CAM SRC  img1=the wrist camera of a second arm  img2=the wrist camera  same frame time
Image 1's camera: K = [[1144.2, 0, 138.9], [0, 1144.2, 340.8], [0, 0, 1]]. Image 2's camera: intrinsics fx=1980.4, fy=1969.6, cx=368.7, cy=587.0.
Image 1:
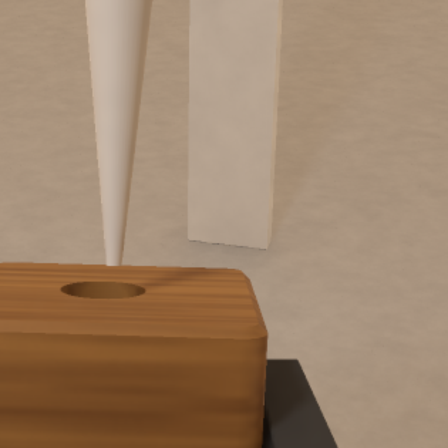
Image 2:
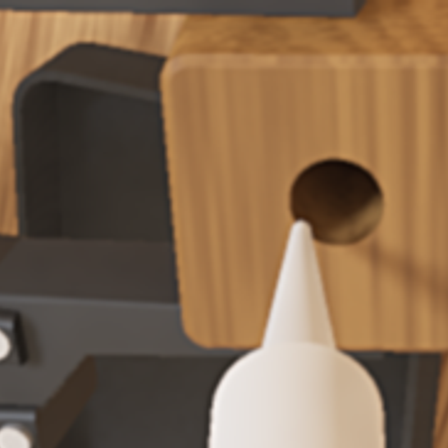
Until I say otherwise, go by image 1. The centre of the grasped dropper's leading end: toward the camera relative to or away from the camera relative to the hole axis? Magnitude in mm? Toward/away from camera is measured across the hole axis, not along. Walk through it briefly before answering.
Image 1: tip at [113, 265], hole at [103, 289]
Image 2: tip at [301, 229], hole at [336, 202]
Let g be the gap along the axis, d the offset away from image 1's camera, and s the offset to the right in image 1
s ≈ 1.3 mm
In image 1 it looks 3.0 mm out along the axis: 0.98 g + 0.21 d = 3.0
In image 2 it looks -3.2 mm across the axis (right is positive): 0.97 d + 0.26 s = -3.2
Solving: g = 3.8 mm, d = -3.6 mm
Answer: Toward, 3.6 mm

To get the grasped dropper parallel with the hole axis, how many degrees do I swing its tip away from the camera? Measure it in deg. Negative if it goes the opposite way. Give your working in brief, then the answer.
If it were straight, the grasped dropper would be seen about 79° from end-on
It's seen about 85° from end-on
Its tail end leans 85 - 79 = 6° away from the camera, so its tip points toward the camera
Answer: 6

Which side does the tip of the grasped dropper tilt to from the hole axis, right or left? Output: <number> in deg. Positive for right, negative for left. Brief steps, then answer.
Tip at [113, 265]
20 mm back along its center line: [117, 96]
If it were straight, that would be at [117, 96]
The difference has a component of 0.1 px left
At about 8.51 px/mm, that's 0.1 / 8.51 = 0.0 mm
Its tail end leans asin(0.0 / 20) = 0° that way
Answer: 0
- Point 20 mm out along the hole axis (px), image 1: [105, 127]
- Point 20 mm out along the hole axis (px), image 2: [319, 287]
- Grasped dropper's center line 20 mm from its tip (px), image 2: [299, 316]
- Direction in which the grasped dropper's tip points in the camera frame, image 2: [-0.02, -0.59, 0.81]
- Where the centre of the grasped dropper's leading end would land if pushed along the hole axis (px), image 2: [304, 214]
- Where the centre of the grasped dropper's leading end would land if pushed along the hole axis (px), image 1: [113, 296]

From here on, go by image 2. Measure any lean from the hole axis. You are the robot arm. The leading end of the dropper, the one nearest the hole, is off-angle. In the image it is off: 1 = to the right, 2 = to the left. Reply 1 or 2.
2

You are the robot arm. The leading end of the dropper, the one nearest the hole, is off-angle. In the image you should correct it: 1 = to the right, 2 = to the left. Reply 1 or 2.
1

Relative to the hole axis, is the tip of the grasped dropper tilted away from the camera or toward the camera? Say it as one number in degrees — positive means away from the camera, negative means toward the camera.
2

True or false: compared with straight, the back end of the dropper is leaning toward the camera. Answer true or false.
true
